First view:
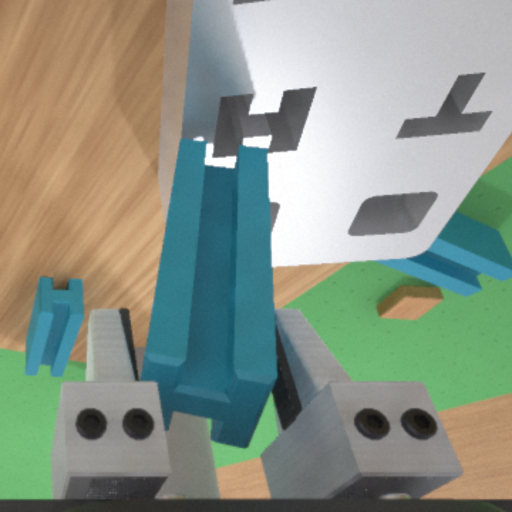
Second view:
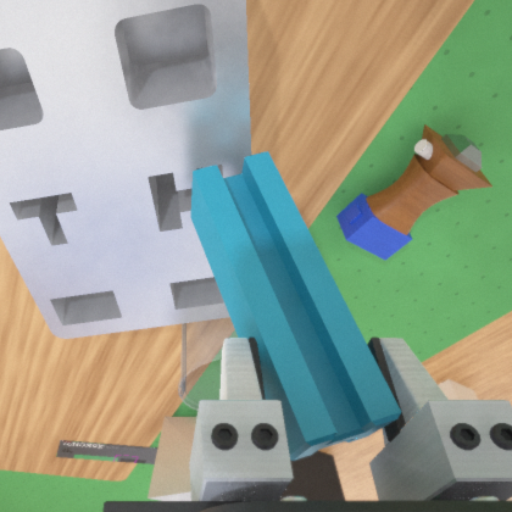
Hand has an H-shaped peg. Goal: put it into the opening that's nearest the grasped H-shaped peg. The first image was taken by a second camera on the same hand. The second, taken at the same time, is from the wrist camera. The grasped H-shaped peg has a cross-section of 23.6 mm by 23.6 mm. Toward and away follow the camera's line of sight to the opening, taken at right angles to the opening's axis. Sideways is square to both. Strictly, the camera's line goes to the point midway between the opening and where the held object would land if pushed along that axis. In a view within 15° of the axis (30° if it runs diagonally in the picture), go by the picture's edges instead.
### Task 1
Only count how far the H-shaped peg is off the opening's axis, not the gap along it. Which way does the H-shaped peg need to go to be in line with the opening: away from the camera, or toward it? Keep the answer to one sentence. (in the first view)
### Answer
It needs to go toward the camera.
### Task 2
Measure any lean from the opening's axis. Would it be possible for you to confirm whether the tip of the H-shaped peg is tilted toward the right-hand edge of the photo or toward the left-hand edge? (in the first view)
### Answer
It is tilted toward the right-hand edge.
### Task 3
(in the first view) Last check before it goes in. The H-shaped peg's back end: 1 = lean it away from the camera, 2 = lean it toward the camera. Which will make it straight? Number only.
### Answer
1
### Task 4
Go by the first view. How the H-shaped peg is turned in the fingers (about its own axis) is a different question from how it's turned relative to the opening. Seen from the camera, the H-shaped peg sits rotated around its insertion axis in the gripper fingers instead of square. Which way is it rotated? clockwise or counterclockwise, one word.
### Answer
counterclockwise
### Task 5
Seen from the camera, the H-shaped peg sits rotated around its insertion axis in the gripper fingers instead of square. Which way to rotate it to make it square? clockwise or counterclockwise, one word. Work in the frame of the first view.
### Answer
clockwise
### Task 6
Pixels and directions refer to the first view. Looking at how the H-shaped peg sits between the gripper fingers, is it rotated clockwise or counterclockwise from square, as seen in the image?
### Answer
Counterclockwise
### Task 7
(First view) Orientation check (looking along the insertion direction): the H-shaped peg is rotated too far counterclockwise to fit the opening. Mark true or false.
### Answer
False
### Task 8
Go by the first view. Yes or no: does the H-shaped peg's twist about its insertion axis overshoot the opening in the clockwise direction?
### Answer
Yes
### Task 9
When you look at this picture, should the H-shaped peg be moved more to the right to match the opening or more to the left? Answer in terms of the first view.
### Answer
right
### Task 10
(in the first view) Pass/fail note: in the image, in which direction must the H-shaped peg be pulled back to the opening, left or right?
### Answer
Right
